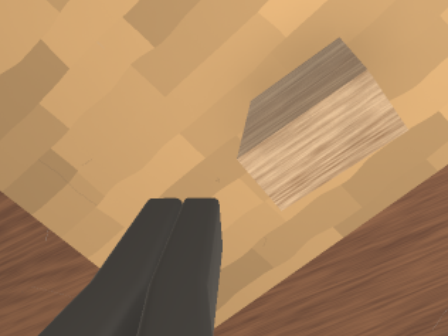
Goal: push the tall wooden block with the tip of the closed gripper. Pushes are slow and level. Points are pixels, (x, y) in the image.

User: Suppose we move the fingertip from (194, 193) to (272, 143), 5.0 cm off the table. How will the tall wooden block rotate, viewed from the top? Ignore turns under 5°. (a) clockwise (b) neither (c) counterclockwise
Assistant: b
